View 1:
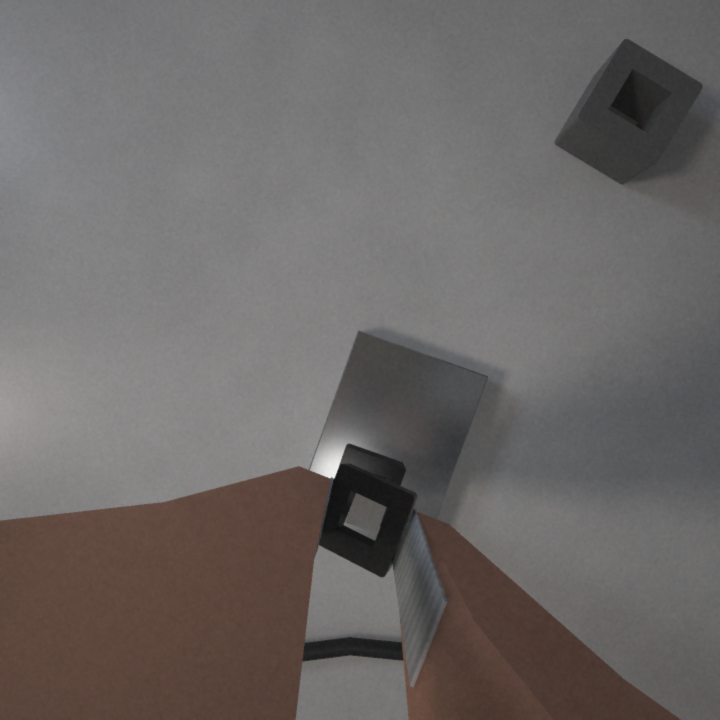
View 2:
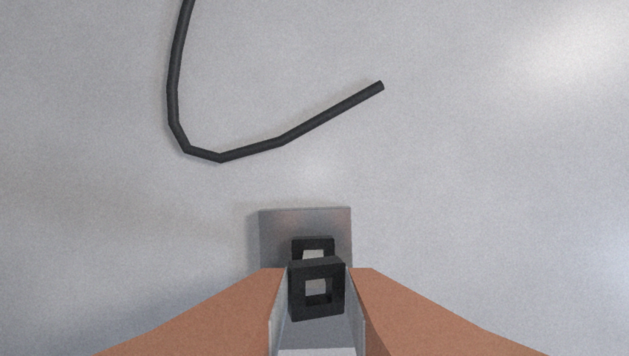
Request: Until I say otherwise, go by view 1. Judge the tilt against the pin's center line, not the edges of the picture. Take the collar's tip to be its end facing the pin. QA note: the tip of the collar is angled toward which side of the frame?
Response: Right
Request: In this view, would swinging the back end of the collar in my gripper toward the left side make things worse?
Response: Yes
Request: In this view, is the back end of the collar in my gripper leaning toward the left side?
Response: Yes
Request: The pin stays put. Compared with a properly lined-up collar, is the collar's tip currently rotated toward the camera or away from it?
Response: The tip is rotated 14° away from the camera.
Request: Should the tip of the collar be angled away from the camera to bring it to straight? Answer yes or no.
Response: no
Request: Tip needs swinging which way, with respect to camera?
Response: Toward the camera.
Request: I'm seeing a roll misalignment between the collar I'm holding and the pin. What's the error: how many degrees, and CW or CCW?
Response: 2° CW
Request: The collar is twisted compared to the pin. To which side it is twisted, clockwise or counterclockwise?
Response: Clockwise
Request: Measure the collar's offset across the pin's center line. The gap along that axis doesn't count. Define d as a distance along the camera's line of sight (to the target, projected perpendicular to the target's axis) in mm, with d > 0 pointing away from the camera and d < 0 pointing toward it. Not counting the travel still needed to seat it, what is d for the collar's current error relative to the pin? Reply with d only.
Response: -0.7
